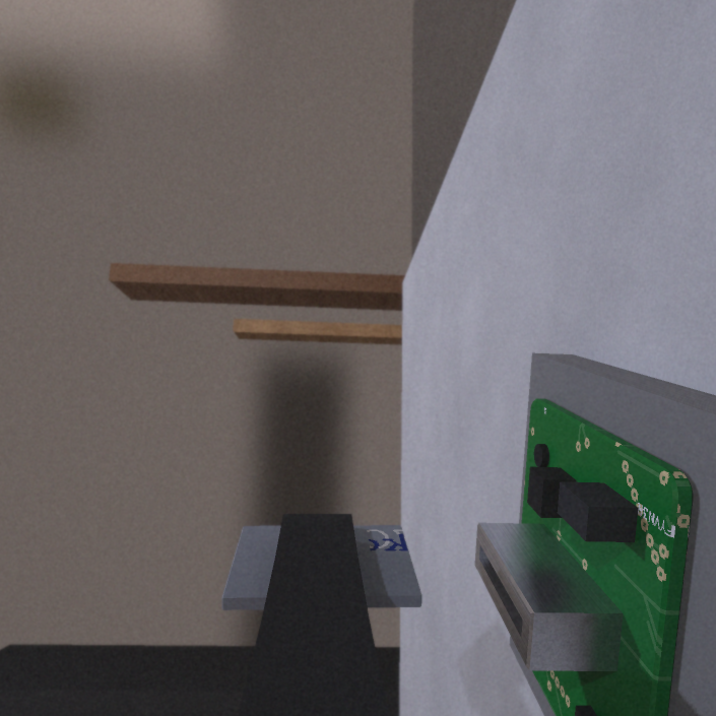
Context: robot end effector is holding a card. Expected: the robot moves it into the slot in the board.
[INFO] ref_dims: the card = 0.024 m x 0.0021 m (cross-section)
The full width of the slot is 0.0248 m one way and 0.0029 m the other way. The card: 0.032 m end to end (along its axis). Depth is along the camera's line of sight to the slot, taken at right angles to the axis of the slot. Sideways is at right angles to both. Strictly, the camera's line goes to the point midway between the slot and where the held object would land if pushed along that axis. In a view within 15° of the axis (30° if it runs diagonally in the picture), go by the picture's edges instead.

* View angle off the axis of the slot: 74°

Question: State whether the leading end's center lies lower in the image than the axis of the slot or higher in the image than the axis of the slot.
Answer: Higher
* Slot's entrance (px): [498, 585]

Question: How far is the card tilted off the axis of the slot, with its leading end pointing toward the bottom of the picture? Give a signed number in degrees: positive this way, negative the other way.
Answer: -1
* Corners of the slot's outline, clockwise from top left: [480, 544], [522, 619], [521, 637], [479, 558]

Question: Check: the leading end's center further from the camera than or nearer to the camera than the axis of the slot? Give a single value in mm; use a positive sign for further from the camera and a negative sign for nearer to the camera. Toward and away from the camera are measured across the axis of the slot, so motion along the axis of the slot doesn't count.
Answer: 3.9
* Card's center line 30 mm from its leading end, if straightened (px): [245, 558]
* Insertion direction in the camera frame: [1.00, 0.03, 0.05]
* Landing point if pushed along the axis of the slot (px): [490, 562]
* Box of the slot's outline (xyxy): [479, 544, 522, 637]
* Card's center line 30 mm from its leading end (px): [244, 563]
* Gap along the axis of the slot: 14.9 mm
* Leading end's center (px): [410, 561]
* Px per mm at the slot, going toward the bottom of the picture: 6.2
